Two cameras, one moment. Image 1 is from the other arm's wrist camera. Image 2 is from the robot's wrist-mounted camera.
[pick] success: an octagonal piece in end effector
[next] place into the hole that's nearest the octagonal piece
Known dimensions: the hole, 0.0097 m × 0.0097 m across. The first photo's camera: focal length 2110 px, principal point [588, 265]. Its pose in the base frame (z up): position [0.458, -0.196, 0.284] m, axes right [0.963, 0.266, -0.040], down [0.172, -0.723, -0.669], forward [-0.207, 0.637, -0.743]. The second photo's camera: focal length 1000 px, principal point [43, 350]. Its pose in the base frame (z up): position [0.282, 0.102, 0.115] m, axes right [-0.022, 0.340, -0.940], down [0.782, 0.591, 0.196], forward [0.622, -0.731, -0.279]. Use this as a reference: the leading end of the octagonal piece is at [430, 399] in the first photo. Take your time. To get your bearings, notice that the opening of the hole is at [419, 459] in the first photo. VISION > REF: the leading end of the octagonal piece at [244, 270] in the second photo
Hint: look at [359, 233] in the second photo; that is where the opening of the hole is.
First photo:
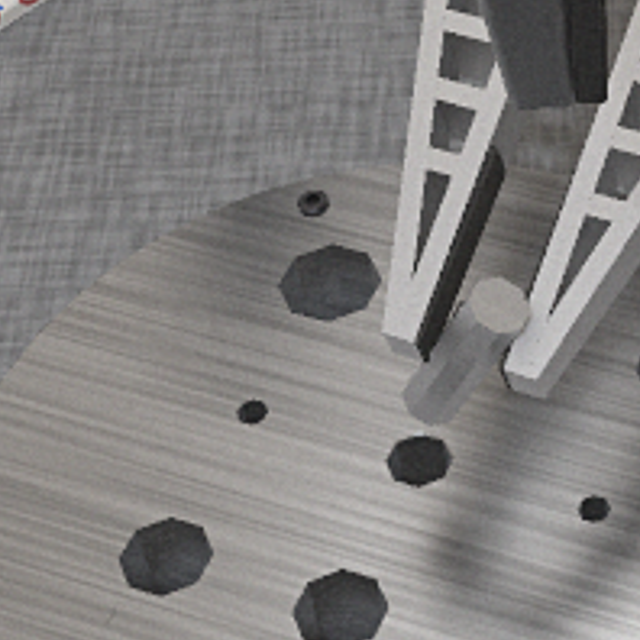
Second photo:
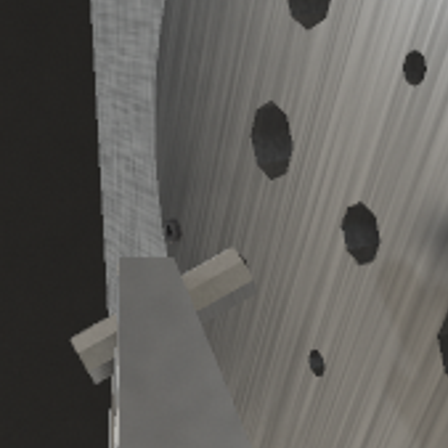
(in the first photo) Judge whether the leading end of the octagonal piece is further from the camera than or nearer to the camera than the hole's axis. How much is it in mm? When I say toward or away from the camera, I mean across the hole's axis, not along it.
Nearer, 4.0 mm

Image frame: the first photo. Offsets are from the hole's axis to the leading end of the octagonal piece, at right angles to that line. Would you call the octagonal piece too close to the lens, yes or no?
Yes

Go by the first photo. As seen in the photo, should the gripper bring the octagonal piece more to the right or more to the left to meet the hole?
It should bring it more to the left.

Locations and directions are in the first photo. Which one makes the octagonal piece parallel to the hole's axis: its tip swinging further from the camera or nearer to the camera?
Nearer

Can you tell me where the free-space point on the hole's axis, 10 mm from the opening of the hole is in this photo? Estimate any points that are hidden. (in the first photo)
[412, 420]

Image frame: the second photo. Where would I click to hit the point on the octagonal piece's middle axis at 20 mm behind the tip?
[137, 330]

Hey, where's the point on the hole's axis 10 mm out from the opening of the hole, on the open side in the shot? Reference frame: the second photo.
[306, 243]

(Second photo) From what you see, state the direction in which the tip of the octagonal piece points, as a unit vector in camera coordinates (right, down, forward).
[0.87, -0.49, -0.07]

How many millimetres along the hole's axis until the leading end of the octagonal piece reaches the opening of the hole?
19.5 mm

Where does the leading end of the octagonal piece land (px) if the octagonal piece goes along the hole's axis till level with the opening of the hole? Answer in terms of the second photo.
[346, 250]

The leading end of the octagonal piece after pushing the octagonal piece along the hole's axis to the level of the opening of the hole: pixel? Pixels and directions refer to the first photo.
[442, 476]
